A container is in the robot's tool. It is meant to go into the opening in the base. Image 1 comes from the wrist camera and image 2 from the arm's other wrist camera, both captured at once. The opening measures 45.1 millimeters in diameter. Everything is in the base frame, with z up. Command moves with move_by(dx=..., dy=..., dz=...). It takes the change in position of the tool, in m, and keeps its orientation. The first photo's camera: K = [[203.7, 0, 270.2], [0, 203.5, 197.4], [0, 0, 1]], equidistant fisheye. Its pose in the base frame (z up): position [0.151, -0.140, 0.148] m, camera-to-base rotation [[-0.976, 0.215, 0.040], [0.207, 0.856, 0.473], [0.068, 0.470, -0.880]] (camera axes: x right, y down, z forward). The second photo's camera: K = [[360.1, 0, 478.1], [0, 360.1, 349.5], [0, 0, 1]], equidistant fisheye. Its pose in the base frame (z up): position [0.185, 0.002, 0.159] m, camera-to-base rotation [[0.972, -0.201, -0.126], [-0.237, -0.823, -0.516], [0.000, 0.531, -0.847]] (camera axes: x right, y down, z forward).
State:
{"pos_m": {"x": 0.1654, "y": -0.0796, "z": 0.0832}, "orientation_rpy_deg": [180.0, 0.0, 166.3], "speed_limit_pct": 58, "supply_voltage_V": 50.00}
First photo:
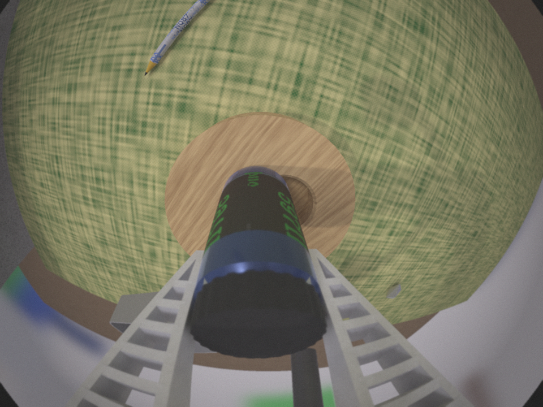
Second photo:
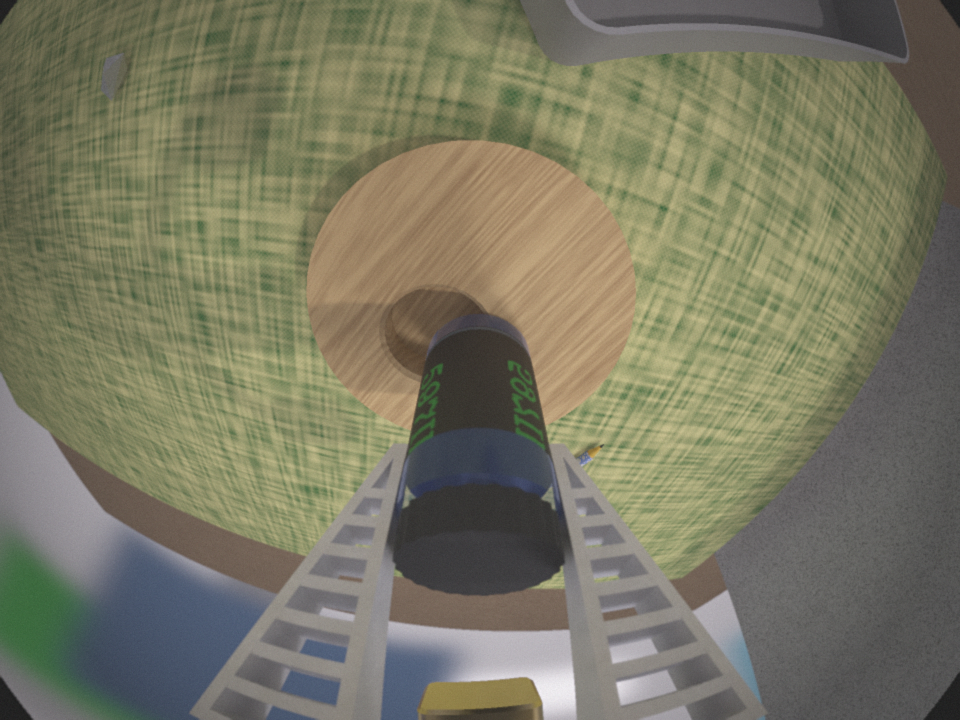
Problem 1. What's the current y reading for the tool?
-0.0796 m
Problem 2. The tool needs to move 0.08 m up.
move_by(dx=0.0000, dy=0.0000, dz=0.0800)
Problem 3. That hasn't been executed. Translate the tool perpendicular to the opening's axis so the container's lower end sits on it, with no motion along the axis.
move_by(dx=-0.0149, dy=0.0131, dz=0.0000)
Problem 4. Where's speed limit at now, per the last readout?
58%
